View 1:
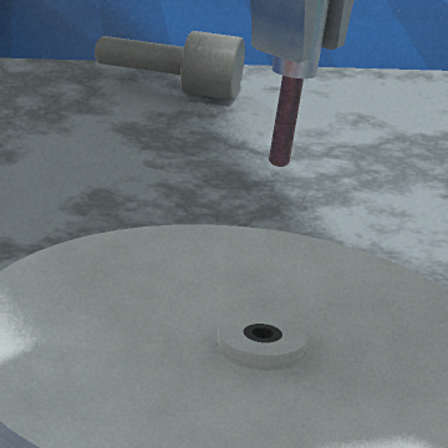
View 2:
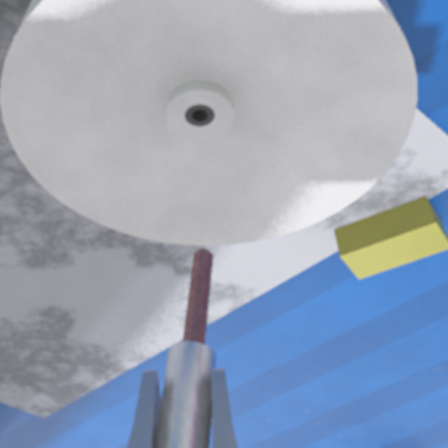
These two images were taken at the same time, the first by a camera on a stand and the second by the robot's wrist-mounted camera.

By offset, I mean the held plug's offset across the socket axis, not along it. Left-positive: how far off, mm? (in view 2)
-1 mm
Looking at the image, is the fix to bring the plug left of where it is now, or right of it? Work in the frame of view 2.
The fix is to bring it left.
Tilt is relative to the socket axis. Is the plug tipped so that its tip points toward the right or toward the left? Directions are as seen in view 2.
Its tip points toward the right.
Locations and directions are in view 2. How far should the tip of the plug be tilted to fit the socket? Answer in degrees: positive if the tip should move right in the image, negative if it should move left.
-7°
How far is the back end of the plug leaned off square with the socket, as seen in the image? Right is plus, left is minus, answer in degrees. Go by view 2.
-7°
